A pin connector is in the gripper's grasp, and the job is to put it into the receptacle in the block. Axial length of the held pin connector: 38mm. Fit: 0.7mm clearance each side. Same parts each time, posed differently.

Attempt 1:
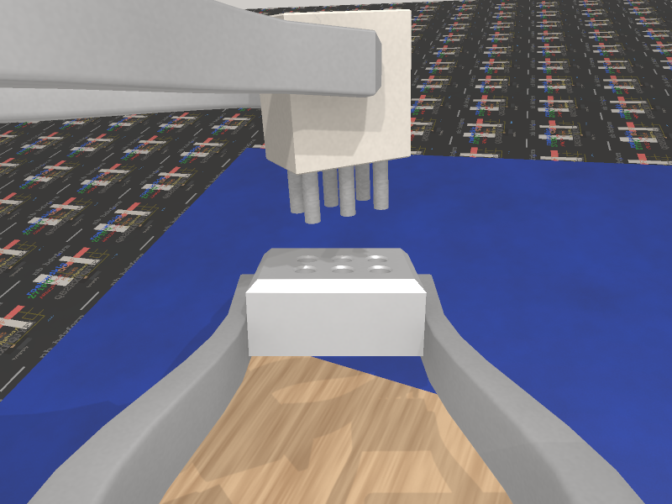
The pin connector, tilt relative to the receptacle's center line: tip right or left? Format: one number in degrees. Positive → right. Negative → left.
3
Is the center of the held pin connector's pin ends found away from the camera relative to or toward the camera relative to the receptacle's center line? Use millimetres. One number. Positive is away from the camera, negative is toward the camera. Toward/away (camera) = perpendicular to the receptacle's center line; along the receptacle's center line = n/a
0.0
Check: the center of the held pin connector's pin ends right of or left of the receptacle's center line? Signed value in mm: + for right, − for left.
-0.7

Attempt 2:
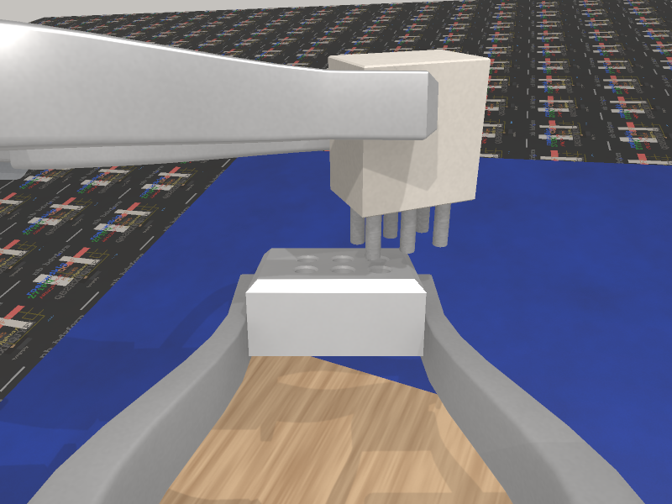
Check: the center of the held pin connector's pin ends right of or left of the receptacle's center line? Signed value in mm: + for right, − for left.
12.2
